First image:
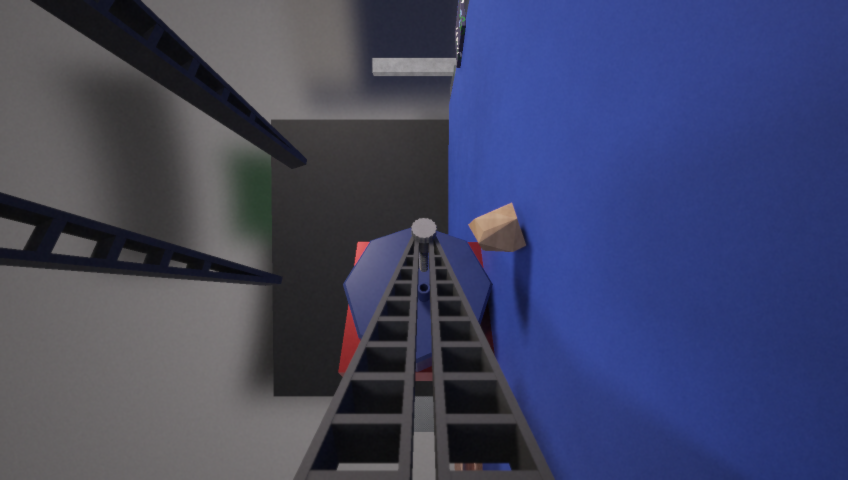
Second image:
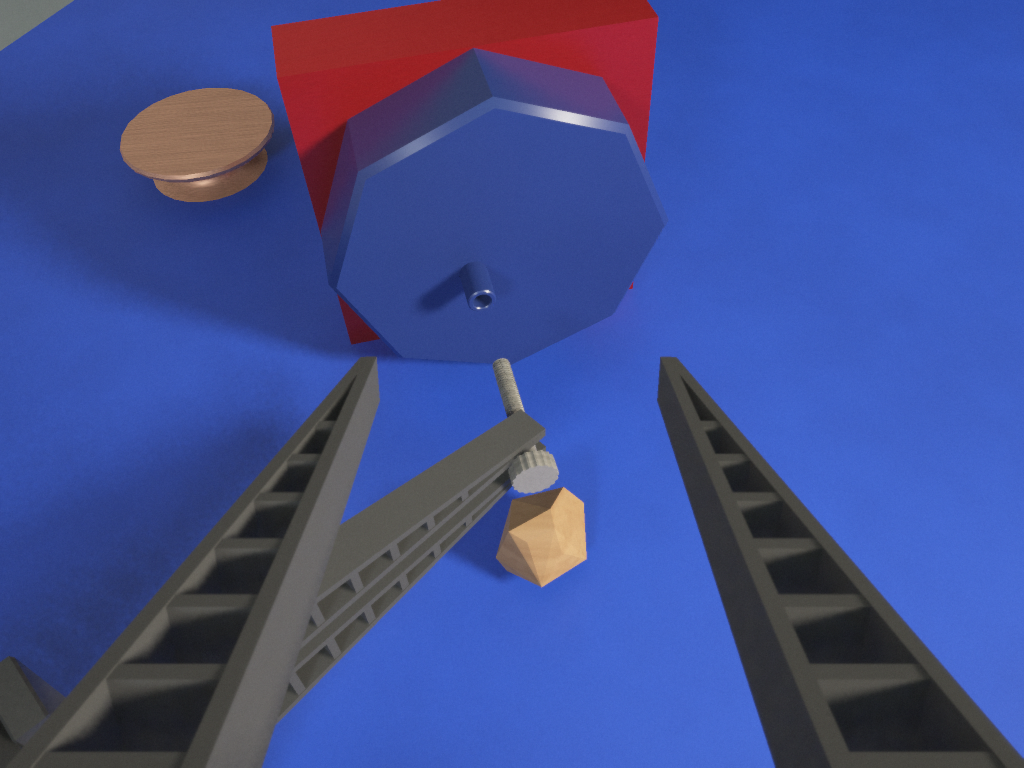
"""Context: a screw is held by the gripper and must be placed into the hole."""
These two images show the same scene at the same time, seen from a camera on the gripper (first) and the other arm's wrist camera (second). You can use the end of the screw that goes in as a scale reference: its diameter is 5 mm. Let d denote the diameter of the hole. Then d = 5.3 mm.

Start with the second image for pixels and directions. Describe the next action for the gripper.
It's lined up and straight, so slide it straight in.
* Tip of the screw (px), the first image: (424, 268)
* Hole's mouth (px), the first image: (423, 287)
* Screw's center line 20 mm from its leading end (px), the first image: (424, 249)
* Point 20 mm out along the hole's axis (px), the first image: (423, 272)
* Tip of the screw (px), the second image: (500, 363)
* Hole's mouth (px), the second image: (482, 301)
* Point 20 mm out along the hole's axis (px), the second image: (497, 351)
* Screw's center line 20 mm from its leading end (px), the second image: (517, 420)
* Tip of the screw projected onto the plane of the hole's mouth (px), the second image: (481, 301)
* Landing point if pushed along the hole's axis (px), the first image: (424, 287)
